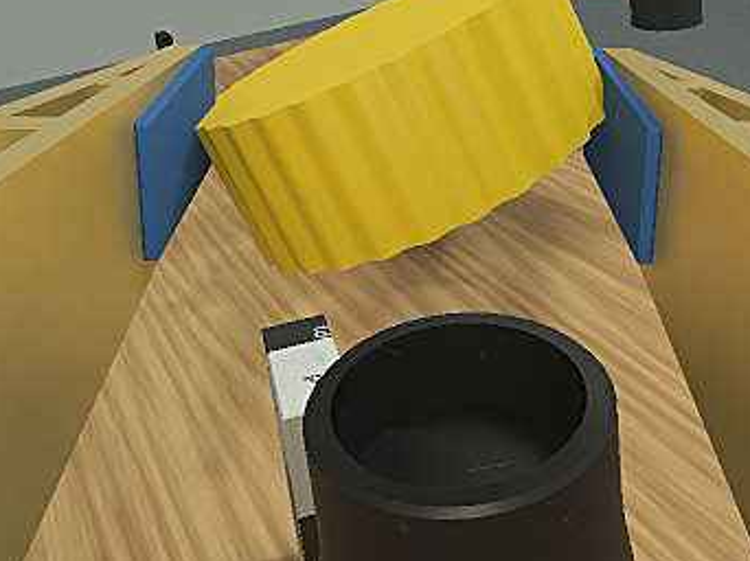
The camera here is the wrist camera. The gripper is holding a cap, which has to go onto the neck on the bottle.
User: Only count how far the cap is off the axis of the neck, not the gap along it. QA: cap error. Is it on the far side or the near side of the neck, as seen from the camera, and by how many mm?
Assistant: Far side, 4 mm
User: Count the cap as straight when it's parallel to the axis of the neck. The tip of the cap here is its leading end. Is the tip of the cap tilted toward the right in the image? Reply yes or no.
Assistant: yes
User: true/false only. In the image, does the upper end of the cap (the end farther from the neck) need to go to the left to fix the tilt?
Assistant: false
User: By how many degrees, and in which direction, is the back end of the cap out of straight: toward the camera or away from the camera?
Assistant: 4.1°, away from the camera
